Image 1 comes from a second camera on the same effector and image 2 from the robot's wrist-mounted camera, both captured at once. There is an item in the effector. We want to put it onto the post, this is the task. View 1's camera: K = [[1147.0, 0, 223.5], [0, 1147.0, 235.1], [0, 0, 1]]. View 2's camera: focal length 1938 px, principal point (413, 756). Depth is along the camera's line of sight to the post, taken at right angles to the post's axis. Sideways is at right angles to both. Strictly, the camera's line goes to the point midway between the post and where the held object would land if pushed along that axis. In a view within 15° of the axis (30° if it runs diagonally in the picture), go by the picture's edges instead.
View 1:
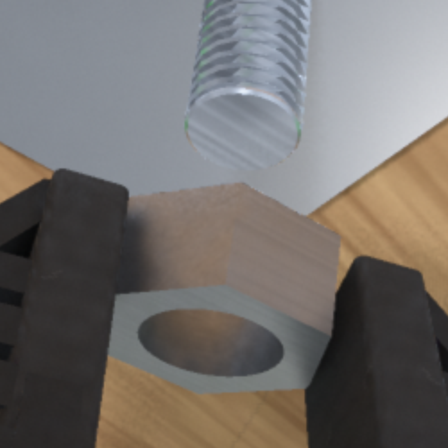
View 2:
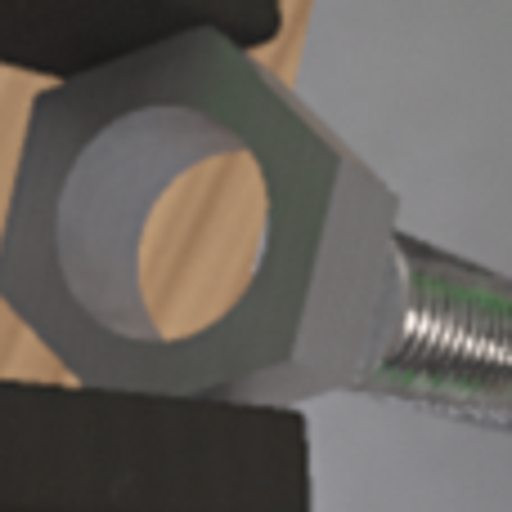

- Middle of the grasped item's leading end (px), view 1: (226, 245)
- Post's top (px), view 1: (242, 133)
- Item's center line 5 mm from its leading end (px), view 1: (217, 302)
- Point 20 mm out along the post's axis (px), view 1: (217, 336)
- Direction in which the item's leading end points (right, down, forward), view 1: [0.14, -0.84, 0.52]
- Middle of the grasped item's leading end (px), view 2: (234, 260)
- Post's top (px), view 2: (328, 297)
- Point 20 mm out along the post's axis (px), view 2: (123, 227)
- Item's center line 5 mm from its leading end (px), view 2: (192, 239)
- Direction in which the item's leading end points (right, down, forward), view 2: [0.32, -0.05, 0.95]
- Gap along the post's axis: 11.2 mm
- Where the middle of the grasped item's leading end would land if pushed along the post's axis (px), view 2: (339, 296)
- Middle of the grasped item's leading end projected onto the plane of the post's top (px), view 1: (239, 138)

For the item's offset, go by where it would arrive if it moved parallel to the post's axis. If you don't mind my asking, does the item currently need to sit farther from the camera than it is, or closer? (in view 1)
closer

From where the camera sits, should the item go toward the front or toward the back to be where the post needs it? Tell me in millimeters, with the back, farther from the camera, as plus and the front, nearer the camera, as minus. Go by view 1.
-0.7 mm

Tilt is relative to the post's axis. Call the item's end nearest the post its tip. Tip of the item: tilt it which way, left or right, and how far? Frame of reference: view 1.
1.8° to the left

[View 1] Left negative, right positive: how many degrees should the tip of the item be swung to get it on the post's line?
-1.8°

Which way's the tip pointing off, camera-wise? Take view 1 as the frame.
Toward the camera.

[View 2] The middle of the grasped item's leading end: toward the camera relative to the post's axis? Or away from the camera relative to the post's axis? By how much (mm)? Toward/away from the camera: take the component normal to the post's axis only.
0.6 mm toward

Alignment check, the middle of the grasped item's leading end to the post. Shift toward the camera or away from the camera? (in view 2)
Away
